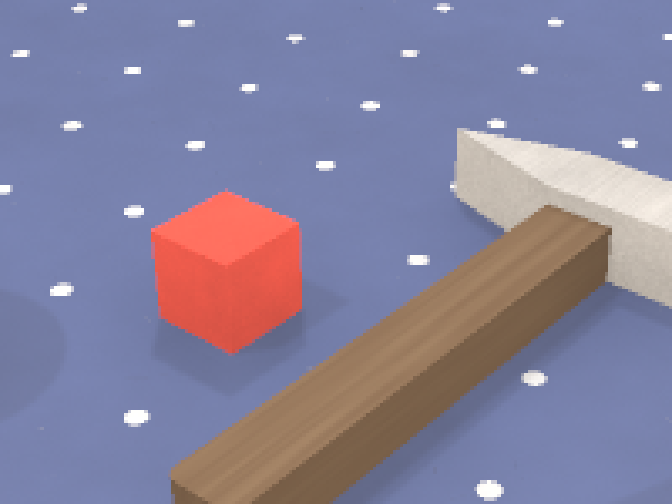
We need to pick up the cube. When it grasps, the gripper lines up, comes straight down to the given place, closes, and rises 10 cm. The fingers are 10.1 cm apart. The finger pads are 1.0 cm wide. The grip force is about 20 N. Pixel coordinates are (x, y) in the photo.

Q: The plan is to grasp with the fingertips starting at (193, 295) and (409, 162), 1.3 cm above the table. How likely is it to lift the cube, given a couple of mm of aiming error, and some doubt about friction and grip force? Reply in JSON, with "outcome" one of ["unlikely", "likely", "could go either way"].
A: {"outcome": "could go either way"}
